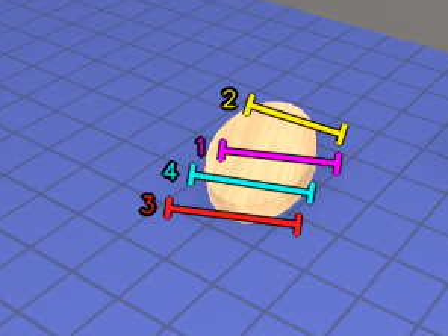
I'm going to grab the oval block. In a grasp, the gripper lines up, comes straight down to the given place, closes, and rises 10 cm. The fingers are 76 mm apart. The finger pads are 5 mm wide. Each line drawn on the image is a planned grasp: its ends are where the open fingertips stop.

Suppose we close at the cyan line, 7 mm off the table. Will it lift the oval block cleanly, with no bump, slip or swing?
Yes.
